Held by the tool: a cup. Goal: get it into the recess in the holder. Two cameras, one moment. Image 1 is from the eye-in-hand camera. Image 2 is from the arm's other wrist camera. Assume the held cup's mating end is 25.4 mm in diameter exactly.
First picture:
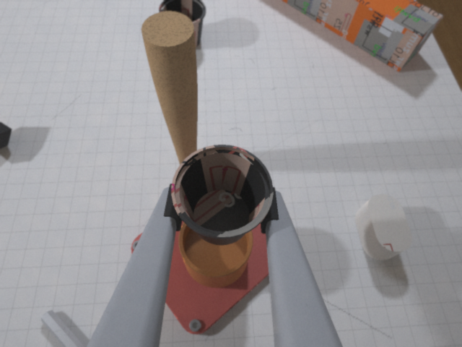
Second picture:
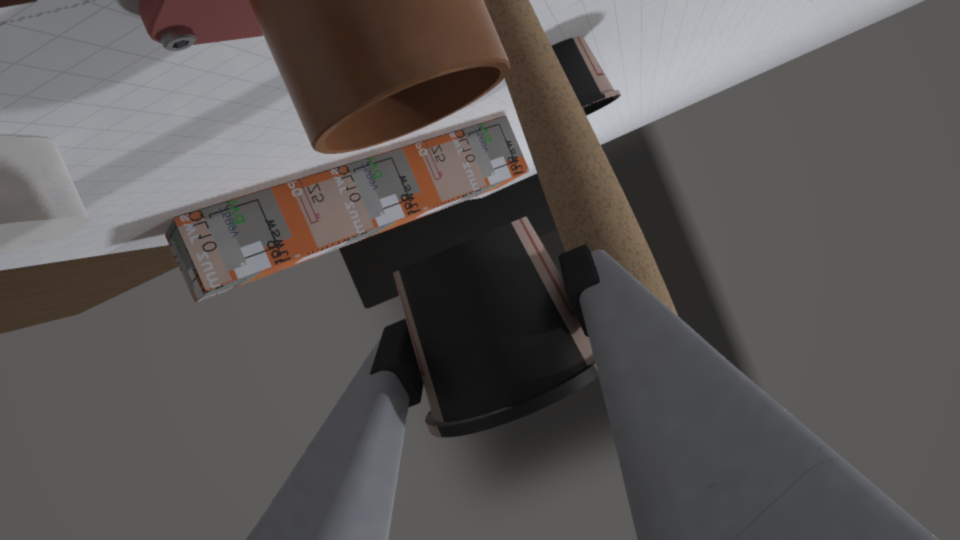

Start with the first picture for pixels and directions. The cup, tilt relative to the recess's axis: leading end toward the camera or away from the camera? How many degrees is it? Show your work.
If it were straight, the cup would be seen about 21° from end-on
It's seen about 20° from end-on
Its rear end leans 21 - 20 = 1° toward the camera, so its leading end points away from the camera
Final answer: away, 1°
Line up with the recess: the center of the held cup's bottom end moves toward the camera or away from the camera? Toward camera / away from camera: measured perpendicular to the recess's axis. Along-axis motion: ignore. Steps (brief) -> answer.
The first picture: leading end at (221,215), recess at (216,238)
The second picture: leading end at (459,244), recess at (413,111)
Let g be the gap along the axis, d the offset away from the first picture's camera, and s the offset to the right in the first picture
s ≈ 2.3 mm
In the first picture it looks 9.4 mm out along the axis: 0.29 g + 0.96 d - 0.02 s = 9.4
In the second picture it looks 24.1 mm out along the axis: 0.98 g + 0.2 d + 0.04 s = 24.1
Solving: g = 24.0 mm, d = 2.6 mm
Final answer: toward
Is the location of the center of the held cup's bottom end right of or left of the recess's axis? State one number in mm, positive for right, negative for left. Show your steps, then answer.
Leading end at (221,215), recess at (216,238)
Gap along the axis ≈ 24.0 mm
Pushed straight in, it lands at (220,233)
Its miss has a component of 4.7 px right
Scale that way ≈ 2.06 px/mm
Offset = 4.7 / 2.06 = 2.3 mm
Final answer: 2.3
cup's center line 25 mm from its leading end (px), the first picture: (222,191)
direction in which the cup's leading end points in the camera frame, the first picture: [-0.04, 0.47, 0.88]
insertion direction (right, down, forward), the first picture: [-0.04, 0.47, 0.88]
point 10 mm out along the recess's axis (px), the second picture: (436,165)
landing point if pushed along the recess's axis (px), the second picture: (405,118)
